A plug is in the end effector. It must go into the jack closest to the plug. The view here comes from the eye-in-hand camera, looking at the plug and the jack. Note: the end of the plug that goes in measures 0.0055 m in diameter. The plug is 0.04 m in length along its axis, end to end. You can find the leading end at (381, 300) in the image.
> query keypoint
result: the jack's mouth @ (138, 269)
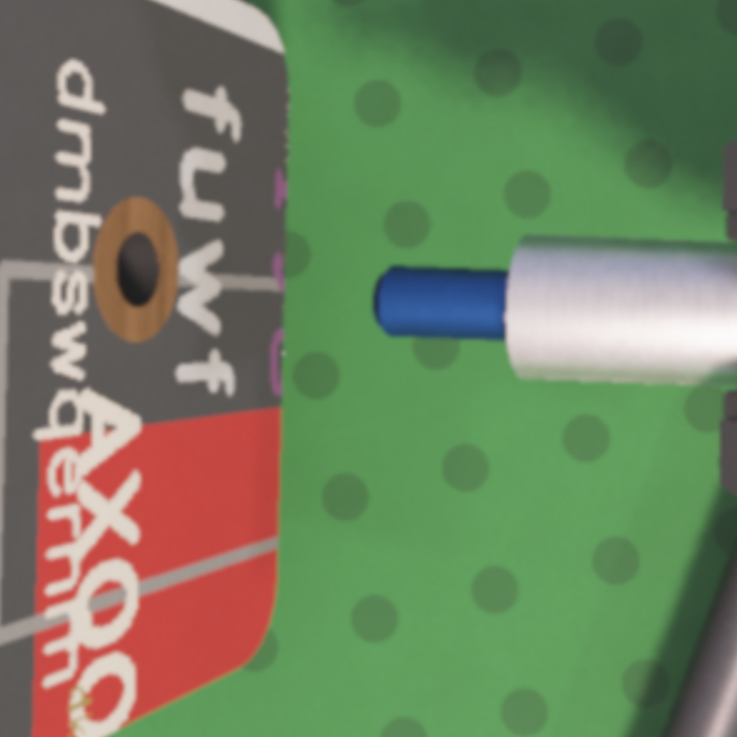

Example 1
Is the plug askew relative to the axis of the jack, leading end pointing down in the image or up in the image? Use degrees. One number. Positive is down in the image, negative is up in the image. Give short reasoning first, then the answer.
Leading end at (381, 300)
20 mm back along its center line: (643, 310)
If it were straight, that would be at (641, 306)
The difference has a component of 4.1 px down in the image
At about 13.09 px/mm, that's 4.1 / 13.09 = 0.3 mm
Its rear end leans asin(0.3 / 20) = 1° that way, so its leading end points up in the image
Answer: -1
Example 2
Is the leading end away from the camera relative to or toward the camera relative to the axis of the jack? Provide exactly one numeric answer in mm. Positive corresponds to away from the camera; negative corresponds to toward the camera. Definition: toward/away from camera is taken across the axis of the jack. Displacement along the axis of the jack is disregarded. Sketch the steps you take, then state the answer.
Leading end at (381, 300), jack at (138, 269)
Gap along the axis ≈ 21.7 mm
Pushed straight in, it lands at (103, 293)
Its miss has a component of 34.0 px toward the camera
Scale that way ≈ 7.62 px/mm
Offset = 34.0 / 7.62 = 4.5 mm
Answer: -4.5
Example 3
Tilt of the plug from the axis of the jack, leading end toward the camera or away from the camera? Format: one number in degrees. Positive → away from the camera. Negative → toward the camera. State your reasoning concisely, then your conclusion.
Leading end at (381, 300)
20 mm back along its center line: (643, 310)
If it were straight, that would be at (641, 306)
The difference has a component of 2.8 px away from the camera
At about 2.8 px/mm, that's 2.8 / 2.8 = 1.0 mm
Its rear end leans asin(1.0 / 20) = 3° that way, so its leading end points toward the camera
Answer: -3
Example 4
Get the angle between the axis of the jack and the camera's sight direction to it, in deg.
59
